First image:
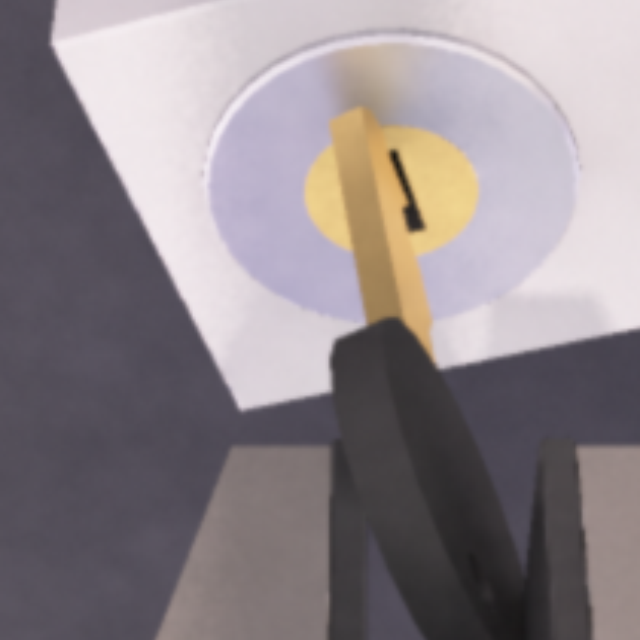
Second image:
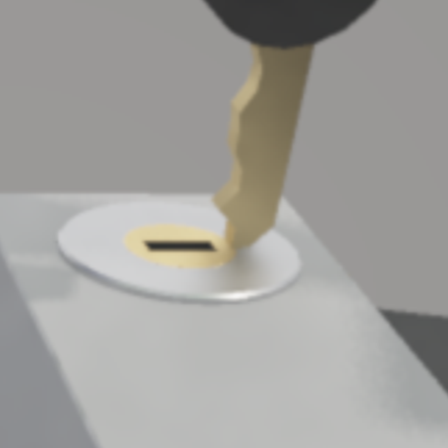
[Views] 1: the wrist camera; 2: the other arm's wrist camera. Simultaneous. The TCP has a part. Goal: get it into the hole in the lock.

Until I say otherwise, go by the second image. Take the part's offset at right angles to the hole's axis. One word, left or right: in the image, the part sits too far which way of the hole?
right

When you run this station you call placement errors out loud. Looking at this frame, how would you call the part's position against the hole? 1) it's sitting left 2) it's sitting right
2

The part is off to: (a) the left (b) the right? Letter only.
b

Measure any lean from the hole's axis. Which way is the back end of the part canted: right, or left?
It's canted right.

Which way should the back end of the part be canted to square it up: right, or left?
It should be canted left.

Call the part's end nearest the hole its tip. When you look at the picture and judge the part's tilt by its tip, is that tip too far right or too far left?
The tip is too far left.

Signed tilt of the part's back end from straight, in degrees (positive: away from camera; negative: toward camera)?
-7°

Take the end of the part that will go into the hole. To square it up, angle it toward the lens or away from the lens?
Toward the lens

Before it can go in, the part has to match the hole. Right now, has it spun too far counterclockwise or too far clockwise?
counterclockwise

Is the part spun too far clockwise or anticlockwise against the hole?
anticlockwise

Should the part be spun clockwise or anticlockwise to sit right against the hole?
clockwise

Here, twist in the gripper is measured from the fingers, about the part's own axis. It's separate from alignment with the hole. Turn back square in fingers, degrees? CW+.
+24°

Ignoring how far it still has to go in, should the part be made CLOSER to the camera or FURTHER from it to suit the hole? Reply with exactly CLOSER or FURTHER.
CLOSER
